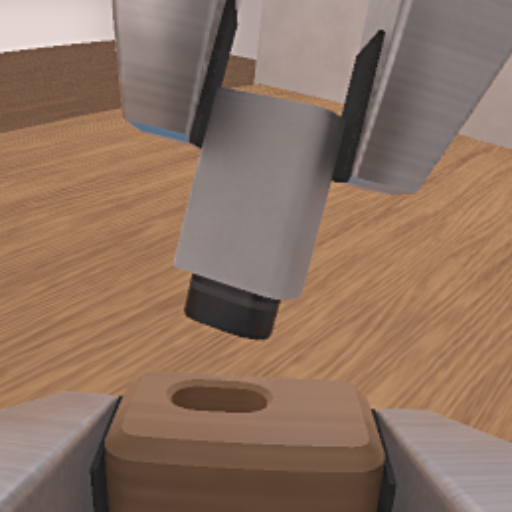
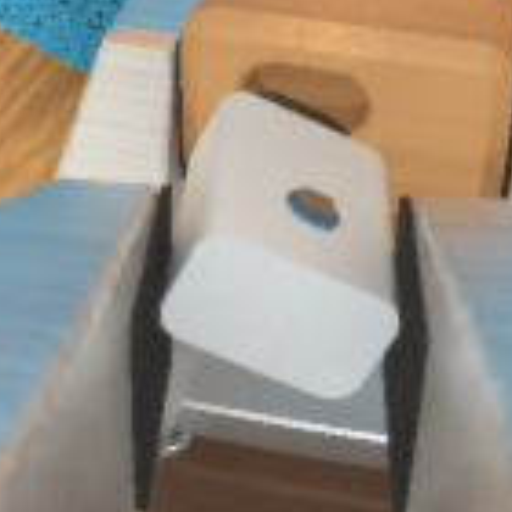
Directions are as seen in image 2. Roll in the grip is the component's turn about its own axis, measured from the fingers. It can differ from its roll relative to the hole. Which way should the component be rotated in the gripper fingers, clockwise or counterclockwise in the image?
Counterclockwise
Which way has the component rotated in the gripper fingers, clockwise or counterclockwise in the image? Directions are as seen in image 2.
Clockwise
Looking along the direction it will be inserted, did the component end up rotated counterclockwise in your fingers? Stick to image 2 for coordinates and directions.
No
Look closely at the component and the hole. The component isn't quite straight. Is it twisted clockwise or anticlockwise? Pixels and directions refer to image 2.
clockwise
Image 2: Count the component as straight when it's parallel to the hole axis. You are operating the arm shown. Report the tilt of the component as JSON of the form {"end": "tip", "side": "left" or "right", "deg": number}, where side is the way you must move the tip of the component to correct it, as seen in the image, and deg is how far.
{"end": "tip", "side": "right", "deg": 8}
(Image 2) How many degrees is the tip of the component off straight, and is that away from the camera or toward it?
11°, away from the camera
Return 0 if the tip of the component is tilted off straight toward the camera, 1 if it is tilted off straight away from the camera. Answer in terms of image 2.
1
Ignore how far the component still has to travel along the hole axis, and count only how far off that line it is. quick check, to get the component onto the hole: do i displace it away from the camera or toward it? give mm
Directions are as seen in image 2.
away from the camera, 2 mm
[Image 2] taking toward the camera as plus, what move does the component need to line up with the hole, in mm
-2 mm
